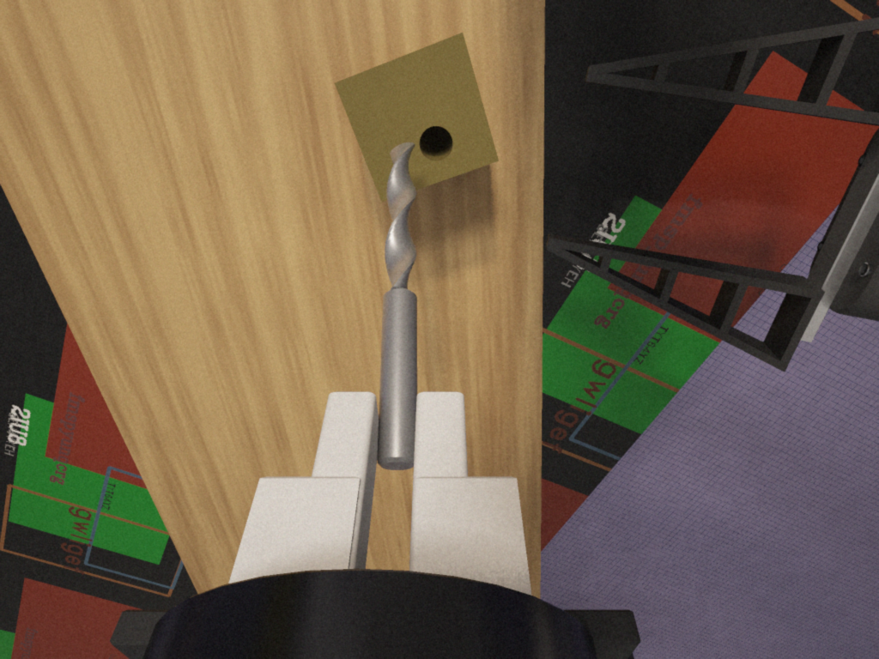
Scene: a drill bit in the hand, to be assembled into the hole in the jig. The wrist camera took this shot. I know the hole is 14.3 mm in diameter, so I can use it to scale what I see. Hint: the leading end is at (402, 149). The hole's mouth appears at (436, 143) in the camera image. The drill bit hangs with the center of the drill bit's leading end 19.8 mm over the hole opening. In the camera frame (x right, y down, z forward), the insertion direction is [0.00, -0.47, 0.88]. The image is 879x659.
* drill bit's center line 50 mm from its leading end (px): (400, 251)
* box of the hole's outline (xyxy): [419, 125, 452, 161]
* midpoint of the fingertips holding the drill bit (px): (398, 409)
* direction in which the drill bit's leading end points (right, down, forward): [-0.02, -0.87, 0.49]
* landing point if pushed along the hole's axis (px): (405, 141)
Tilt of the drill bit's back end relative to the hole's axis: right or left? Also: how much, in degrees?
right, 1°
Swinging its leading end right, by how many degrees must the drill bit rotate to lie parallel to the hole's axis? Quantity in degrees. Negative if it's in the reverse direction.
1
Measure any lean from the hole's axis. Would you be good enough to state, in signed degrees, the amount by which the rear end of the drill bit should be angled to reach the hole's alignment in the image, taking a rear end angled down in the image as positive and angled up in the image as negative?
-33°
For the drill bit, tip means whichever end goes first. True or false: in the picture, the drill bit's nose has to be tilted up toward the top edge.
False
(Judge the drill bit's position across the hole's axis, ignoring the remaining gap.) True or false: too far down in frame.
False
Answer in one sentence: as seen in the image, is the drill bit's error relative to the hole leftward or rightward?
Its error is leftward.
